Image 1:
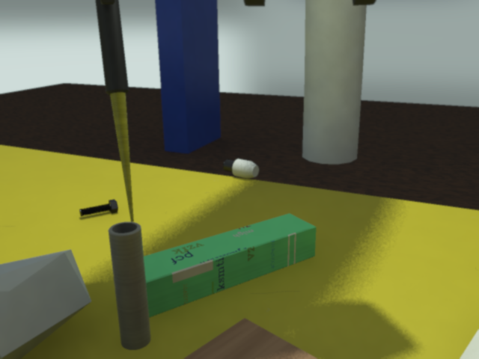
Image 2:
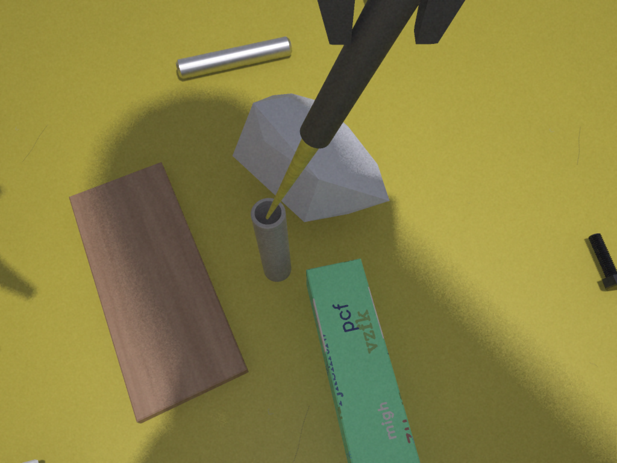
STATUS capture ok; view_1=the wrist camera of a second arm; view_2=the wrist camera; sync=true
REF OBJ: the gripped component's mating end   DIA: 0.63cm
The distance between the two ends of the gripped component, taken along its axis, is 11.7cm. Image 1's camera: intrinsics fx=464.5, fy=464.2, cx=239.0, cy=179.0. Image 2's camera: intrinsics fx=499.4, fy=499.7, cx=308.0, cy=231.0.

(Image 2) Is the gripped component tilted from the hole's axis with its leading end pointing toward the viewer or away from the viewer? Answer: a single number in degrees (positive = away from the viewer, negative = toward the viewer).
+5
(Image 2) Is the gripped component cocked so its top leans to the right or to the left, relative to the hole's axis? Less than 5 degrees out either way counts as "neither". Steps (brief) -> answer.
Leading end at (267, 217)
50 mm back along its center line: (309, 145)
If it were straight, that would be at (253, 136)
The difference has a component of 54.2 px to the right
At about 3.39 px/mm, that's 54.2 / 3.39 = 16.0 mm
Its top leans asin(16.0 / 50) = 19° that way, so its leading end points to the left
Final answer: right
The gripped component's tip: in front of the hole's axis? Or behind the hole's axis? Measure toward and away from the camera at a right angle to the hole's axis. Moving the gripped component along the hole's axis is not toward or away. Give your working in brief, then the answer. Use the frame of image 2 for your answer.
Image 2: leading end at (267, 217), hole at (268, 212)
Image 1: leading end at (132, 221), hole at (124, 227)
Let g be the gap along the axis, d the offset away from image 2's camera, and s the offset to the right in image 2
s ≈ -0.7 mm
In image 2 it looks -1.8 mm out along the axis: 0.49 g + 0.87 d = -1.8
In image 1 it looks 2.2 mm out along the axis: 0.91 g - 0.12 d + 0.39 s = 2.2
Solving: g = 2.3 mm, d = -3.4 mm
Final answer: in front
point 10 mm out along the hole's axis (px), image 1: (122, 206)
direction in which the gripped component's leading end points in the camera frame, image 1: [0.11, 0.99, 0.01]
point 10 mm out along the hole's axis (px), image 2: (265, 199)
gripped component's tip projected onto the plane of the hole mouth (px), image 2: (267, 220)
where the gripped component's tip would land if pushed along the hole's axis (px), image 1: (132, 226)
